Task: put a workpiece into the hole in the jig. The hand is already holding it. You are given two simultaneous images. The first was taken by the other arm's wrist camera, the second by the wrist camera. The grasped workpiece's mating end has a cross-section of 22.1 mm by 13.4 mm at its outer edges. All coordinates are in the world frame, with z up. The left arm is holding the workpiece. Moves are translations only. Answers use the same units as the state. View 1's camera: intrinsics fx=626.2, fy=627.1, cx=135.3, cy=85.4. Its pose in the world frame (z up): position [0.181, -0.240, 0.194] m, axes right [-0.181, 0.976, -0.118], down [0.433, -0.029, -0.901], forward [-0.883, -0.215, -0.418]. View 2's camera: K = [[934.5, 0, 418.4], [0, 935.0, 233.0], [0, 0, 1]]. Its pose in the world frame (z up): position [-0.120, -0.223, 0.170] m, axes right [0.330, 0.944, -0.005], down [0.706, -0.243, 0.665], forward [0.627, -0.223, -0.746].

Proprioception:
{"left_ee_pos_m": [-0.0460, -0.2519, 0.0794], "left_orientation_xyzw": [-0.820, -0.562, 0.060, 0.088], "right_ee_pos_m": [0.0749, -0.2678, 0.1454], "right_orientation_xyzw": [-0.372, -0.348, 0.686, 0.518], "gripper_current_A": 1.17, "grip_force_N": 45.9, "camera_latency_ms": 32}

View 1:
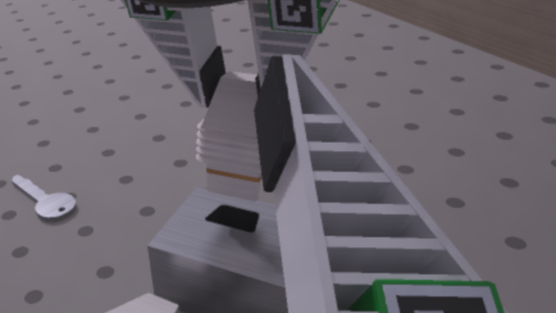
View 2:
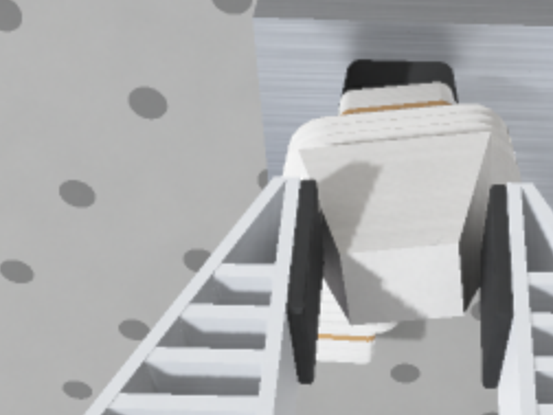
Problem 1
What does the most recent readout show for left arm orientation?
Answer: [-0.820, -0.562, 0.060, 0.088]
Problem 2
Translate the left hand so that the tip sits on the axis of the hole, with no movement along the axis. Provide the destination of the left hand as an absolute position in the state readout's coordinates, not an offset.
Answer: [-0.0439, -0.2528, 0.0794]
